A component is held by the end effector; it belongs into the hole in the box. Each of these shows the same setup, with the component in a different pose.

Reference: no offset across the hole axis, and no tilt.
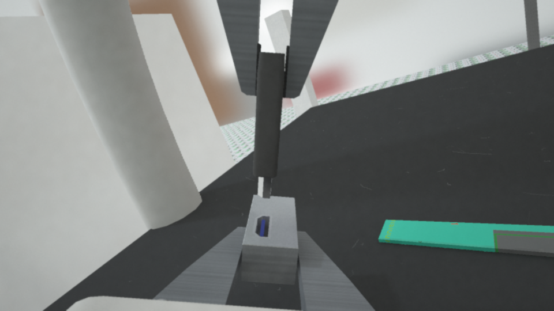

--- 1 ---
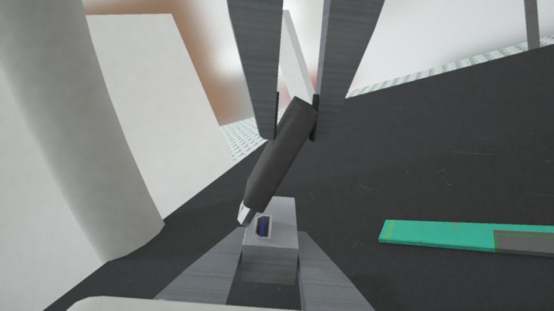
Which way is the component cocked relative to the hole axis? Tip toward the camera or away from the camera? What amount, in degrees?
4 degrees away
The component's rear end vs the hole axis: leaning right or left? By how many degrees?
24 degrees right
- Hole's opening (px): (262, 225)
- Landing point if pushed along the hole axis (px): (243, 224)

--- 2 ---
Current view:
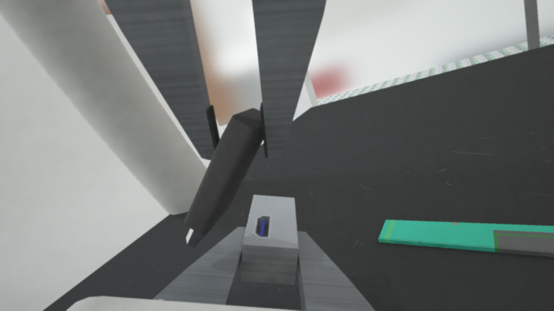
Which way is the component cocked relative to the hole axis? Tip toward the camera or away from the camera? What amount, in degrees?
9 degrees away
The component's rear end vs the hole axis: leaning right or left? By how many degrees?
21 degrees right
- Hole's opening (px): (262, 225)
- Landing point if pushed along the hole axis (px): (198, 236)

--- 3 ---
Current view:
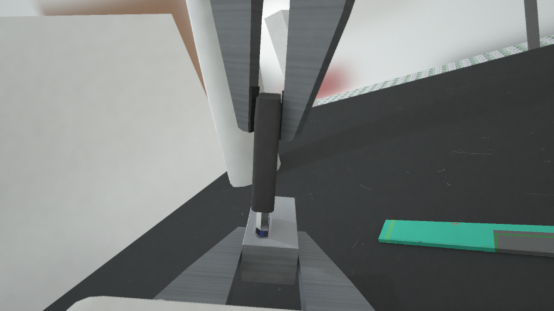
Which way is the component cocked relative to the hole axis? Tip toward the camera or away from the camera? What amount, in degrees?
0 degrees
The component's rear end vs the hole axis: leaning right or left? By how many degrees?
0 degrees
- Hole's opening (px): (262, 225)
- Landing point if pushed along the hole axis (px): (262, 225)
